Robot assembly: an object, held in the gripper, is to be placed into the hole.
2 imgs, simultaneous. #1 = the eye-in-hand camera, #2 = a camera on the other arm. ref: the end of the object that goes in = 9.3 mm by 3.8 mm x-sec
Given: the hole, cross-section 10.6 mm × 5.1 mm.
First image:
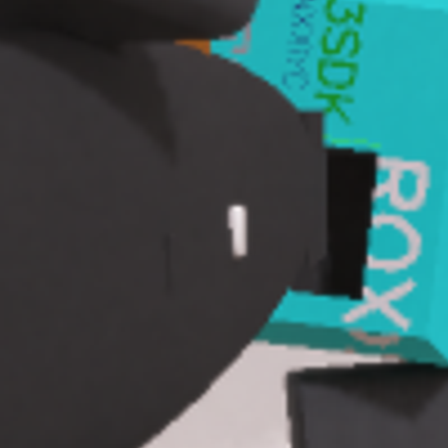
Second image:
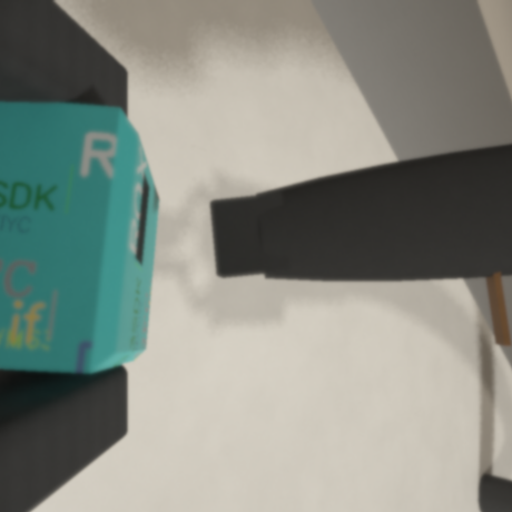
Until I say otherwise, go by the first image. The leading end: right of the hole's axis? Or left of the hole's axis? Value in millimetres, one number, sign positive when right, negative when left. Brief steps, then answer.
Leading end at [297, 182], hole at [335, 222]
Gap along the axis ≈ 8.9 mm
Pushed straight in, it lands at [331, 195]
Its miss has a component of 3.8 px left
Scale that way ≈ 14.07 px/mm
Offset = 3.8 / 14.07 = 0.3 mm
=> -0.3
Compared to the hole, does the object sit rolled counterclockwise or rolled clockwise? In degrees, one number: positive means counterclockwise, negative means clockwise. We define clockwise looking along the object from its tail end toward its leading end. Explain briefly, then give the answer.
Across its leading end, its midline runs from [296, 113] to [299, 249]
Matched to the hole, that would run from [303, 114] to [292, 249]
So it's rolled about 6° counterclockwise
=> 6
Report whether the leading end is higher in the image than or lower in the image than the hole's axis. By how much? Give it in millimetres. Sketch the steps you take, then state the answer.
Leading end at [297, 182], hole at [335, 222]
Gap along the axis ≈ 8.9 mm
Pushed straight in, it lands at [331, 195]
Its miss has a component of 27.0 px up in the image
Scale that way ≈ 14.15 px/mm
Offset = 27.0 / 14.15 = 1.9 mm
=> 1.9 mm higher
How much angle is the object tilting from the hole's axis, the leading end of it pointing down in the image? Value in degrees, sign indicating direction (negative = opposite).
-9
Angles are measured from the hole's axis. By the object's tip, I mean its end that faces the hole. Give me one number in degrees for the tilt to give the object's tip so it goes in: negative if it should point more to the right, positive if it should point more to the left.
-7°
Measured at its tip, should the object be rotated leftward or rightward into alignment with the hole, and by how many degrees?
Rightward, 7°
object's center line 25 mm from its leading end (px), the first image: [222, 208]
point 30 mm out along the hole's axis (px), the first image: [193, 176]
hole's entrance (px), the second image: [143, 220]
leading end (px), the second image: [214, 240]
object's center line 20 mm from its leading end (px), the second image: [378, 223]
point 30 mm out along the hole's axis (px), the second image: [383, 236]
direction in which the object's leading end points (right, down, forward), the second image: [-0.99, 0.10, 0.06]
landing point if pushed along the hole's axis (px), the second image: [142, 235]
